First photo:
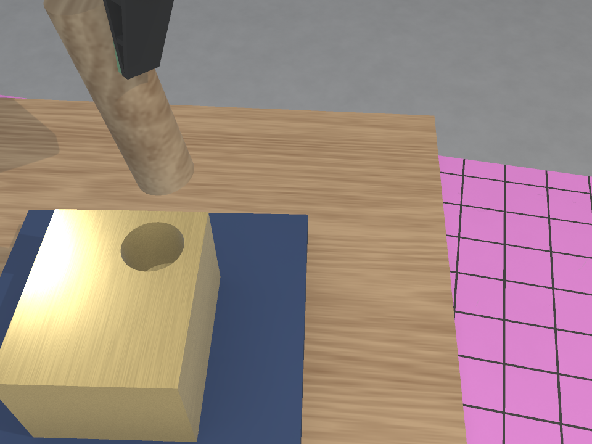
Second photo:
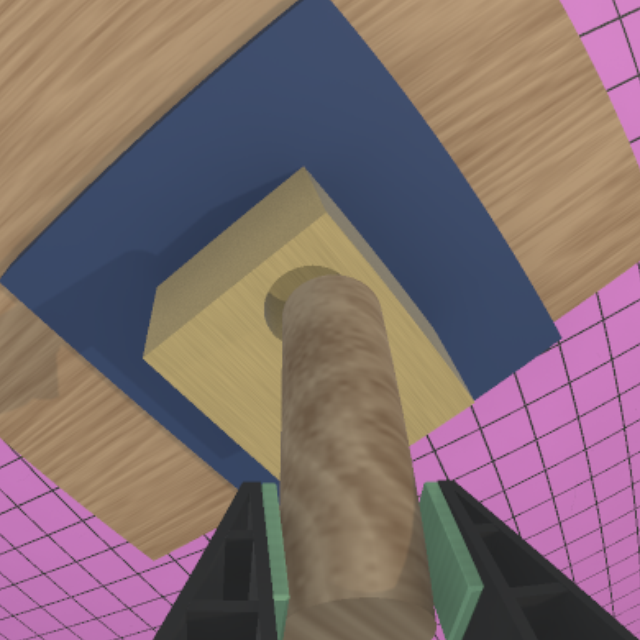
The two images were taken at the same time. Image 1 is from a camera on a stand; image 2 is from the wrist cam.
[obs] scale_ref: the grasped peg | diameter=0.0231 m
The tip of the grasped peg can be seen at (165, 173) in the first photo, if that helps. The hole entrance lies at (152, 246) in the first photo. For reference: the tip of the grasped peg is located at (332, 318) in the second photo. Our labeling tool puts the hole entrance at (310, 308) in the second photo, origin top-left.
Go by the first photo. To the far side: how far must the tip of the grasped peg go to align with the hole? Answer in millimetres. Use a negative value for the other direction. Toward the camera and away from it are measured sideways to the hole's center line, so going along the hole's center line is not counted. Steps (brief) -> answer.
The first photo: tip at (165, 173), hole at (152, 246)
The second photo: tip at (332, 318), hole at (310, 308)
Let g be the gap along the axis, d the offset away from the first photo's camera, and s the offset to the right in the first photo
s ≈ 12.7 mm
In the first photo it looks 25.8 mm out along the axis: 0.65 g + 0.76 d - 0.03 s = 25.8
In the second photo it looks 3.4 mm out along the axis: 0.47 g - 0.62 d - 0.63 s = 3.4
Solving: g = 32.8 mm, d = 6.4 mm
Answer: -6.4

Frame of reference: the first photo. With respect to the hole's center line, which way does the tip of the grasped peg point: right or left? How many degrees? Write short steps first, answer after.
Tip at (165, 173)
50 mm back along its center line: (117, 70)
If it were straight, that would be at (139, 66)
The difference has a component of 21.7 px left
At about 3.08 px/mm, that's 21.7 / 3.08 = 7.0 mm
Its back end leans asin(7.0 / 50) = 8° that way, so its tip points right
Answer: Right, 8 degrees

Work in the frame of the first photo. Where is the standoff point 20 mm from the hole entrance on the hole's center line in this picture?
(142, 214)

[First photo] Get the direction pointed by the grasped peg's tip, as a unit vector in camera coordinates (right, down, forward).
[0.15, 0.62, 0.77]

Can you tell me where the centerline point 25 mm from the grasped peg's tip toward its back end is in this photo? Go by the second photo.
(339, 389)

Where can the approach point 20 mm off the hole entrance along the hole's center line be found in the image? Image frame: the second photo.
(319, 343)

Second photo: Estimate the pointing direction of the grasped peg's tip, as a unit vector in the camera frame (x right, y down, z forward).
[0.11, -0.61, 0.79]

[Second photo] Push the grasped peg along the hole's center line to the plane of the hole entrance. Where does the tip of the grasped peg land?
(313, 262)

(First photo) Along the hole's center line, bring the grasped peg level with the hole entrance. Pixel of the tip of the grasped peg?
(178, 227)

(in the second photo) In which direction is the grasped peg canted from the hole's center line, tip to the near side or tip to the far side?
Near side

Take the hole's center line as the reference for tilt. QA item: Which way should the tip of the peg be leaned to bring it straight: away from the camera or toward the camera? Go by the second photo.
The tip should be leaned 5° away from the camera.
